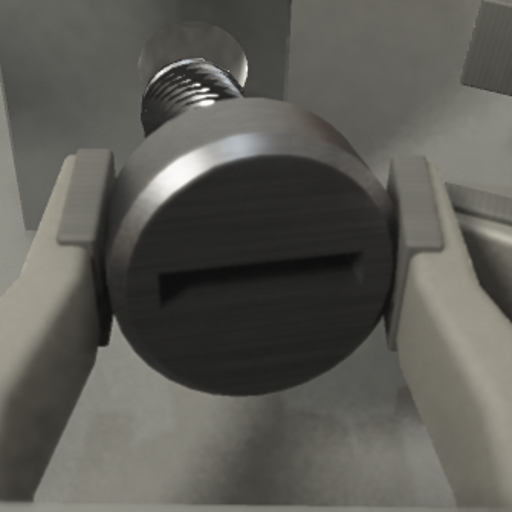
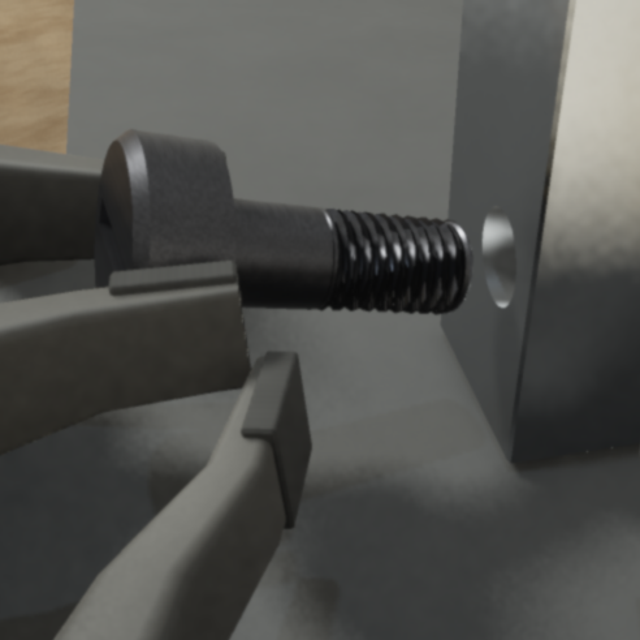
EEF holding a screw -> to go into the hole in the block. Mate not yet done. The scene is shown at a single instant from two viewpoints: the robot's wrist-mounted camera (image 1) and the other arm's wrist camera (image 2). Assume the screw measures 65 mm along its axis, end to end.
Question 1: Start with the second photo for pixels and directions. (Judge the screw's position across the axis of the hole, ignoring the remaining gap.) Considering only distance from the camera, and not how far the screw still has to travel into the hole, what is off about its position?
It is too far from the camera
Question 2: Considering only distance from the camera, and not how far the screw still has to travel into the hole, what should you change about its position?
Move it closer to the camera
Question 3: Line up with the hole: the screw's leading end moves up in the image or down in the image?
up
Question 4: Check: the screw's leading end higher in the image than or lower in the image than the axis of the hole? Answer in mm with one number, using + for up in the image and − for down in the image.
-1.5
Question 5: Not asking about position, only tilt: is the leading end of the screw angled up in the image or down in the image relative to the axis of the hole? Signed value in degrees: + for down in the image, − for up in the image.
7.2
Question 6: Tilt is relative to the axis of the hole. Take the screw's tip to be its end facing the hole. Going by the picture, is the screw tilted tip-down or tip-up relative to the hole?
tip-down
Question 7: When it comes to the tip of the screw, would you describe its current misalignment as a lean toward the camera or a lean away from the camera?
Away
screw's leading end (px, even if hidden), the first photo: (192, 106)
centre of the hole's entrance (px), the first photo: (193, 69)
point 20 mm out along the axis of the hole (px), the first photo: (190, 127)
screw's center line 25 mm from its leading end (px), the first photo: (212, 157)
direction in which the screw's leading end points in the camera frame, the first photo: [-0.21, -0.37, 0.90]
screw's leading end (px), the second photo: (449, 267)
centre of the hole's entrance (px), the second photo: (498, 257)
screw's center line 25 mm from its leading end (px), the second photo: (338, 260)
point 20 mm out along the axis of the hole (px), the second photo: (406, 264)
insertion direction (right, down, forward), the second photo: [0.94, -0.11, 0.31]
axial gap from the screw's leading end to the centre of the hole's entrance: 10.7 mm
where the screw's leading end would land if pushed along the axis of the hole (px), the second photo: (497, 264)
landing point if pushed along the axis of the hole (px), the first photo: (193, 76)
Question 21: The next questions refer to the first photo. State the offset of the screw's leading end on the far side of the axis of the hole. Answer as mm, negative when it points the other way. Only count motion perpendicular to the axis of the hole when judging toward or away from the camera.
1.7
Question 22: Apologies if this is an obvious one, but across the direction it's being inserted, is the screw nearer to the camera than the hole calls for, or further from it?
further
